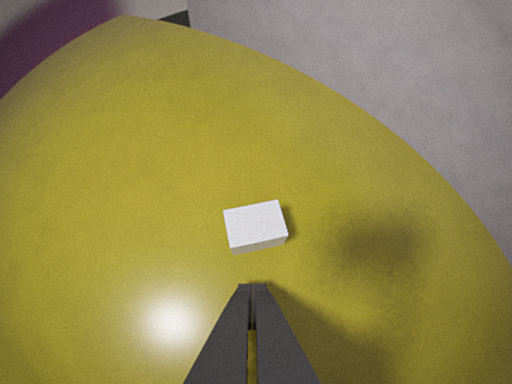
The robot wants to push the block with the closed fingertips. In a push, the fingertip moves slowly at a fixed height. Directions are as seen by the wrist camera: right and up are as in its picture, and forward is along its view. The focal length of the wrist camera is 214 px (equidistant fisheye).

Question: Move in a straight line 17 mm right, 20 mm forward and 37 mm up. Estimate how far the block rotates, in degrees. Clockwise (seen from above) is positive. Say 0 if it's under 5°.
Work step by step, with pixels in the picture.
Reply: The push goes from (252, 287) to (278, 221).
In the picture, it goes mostly up.
The center of mass is at (254, 228).
The push's line passes right of the center of mass.
Pushing up, right of the center of mass, turns it counterclockwise.
Answer: -38
